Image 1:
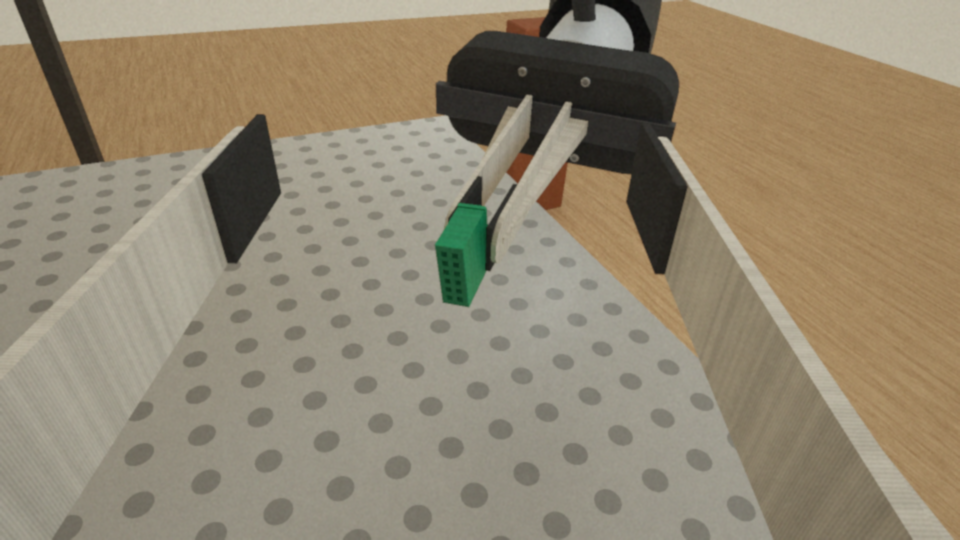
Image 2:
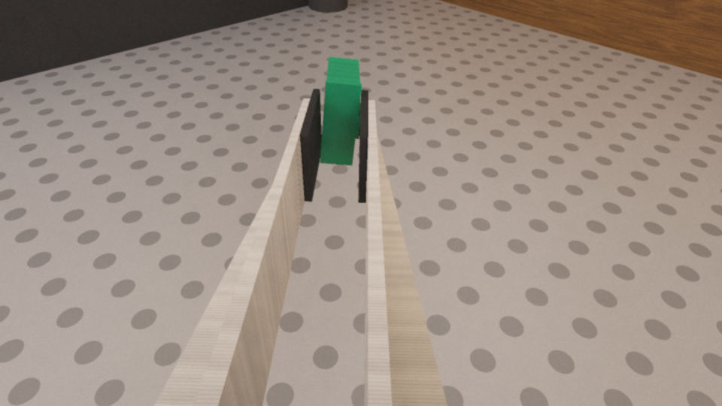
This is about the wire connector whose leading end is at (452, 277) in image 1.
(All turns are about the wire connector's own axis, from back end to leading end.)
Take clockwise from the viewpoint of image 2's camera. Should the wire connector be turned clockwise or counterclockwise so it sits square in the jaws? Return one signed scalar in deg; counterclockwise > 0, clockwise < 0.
5.3
